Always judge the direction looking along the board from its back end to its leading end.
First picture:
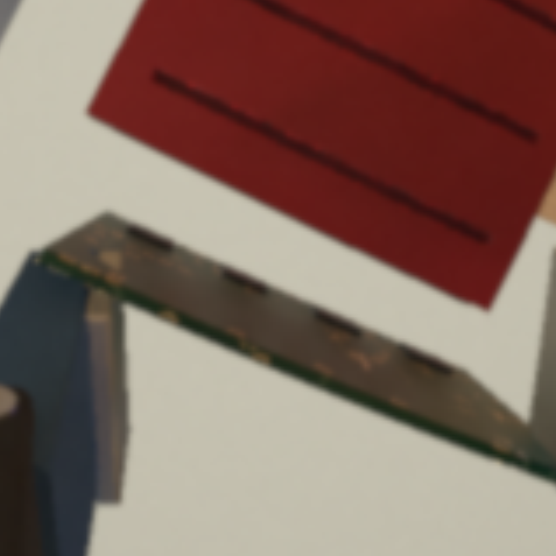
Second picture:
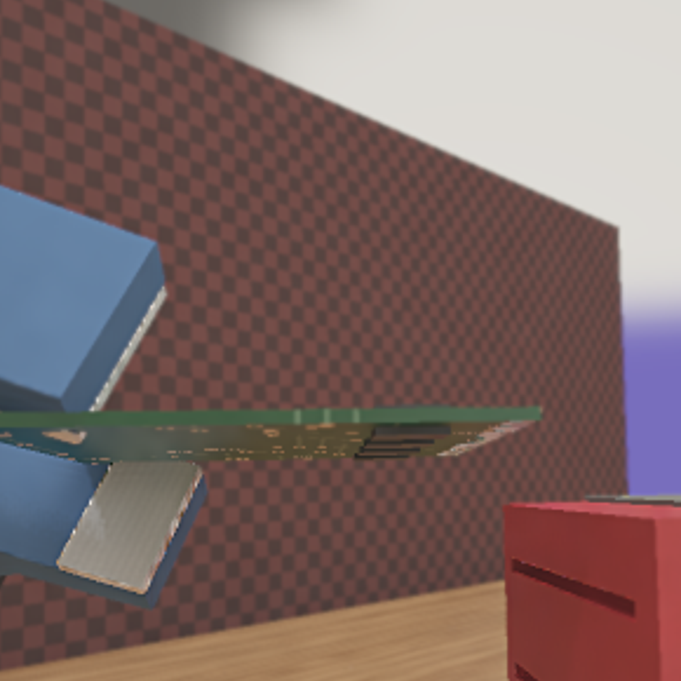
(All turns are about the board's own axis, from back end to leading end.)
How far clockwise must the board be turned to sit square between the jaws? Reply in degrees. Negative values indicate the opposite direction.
-25

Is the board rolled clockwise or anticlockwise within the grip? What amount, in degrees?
25° clockwise
